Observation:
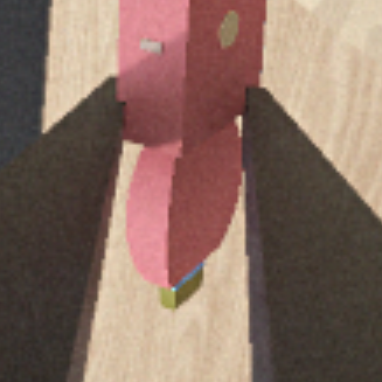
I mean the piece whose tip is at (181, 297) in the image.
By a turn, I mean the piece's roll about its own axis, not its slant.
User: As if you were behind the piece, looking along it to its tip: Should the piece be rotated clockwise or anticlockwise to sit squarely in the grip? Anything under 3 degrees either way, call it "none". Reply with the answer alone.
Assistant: anticlockwise

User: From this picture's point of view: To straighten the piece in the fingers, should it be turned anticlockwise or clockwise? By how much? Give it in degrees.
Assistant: 30 degrees anticlockwise

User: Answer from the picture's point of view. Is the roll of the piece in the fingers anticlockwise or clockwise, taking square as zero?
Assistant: clockwise
